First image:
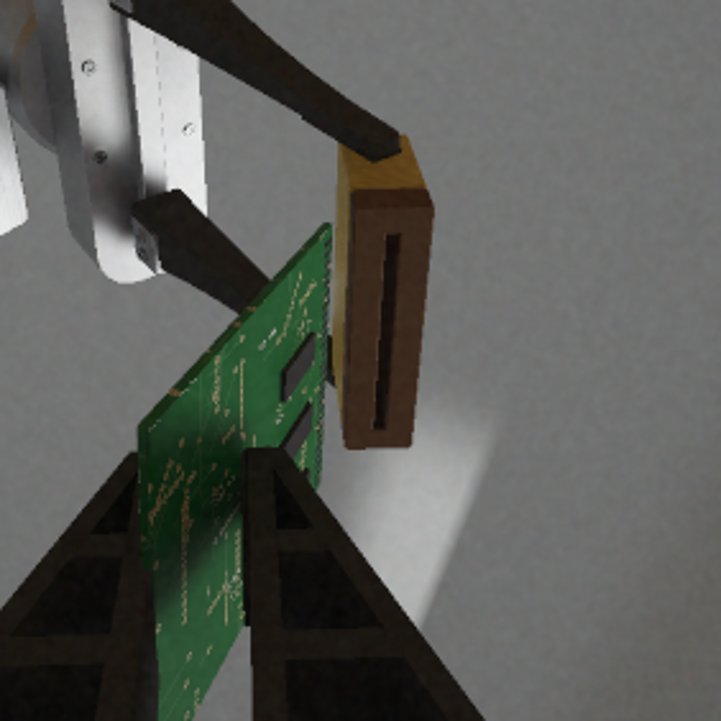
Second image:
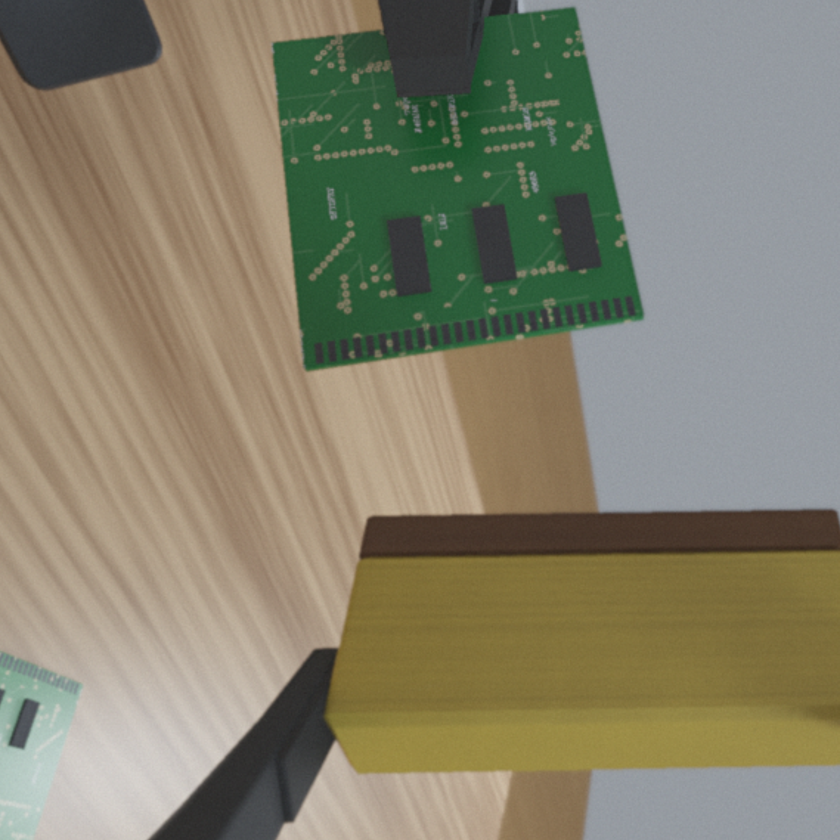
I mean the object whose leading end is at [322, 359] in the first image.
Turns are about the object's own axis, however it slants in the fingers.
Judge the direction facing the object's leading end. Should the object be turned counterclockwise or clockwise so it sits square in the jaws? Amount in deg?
Clockwise, 2°
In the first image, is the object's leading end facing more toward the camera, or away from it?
Away
